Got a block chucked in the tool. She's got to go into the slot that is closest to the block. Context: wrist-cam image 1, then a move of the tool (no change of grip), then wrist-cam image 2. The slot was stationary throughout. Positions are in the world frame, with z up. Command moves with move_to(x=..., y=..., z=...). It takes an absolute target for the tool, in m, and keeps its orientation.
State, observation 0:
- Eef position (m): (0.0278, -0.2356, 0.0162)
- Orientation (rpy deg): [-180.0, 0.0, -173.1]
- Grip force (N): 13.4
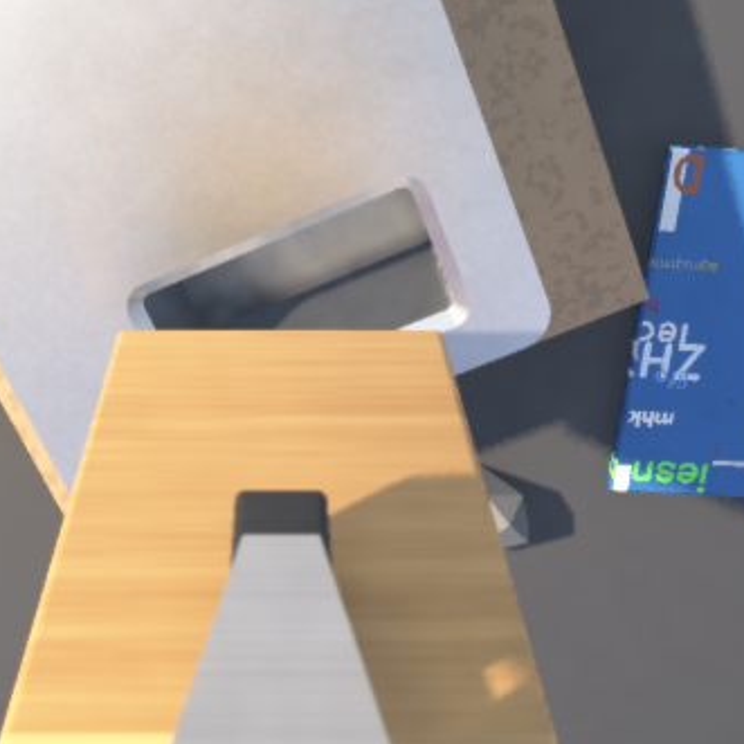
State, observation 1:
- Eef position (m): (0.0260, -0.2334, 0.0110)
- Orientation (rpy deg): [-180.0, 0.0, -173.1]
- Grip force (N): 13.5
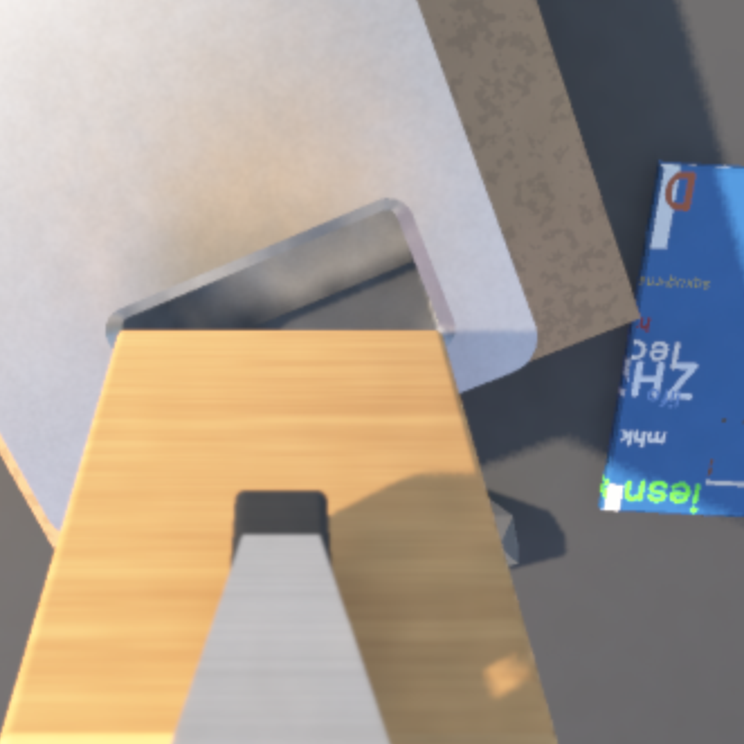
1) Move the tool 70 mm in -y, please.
move_to(x=0.0260, y=-0.3034, z=0.0110)
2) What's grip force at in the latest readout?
13.5 N
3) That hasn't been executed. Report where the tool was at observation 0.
(0.0278, -0.2356, 0.0162)
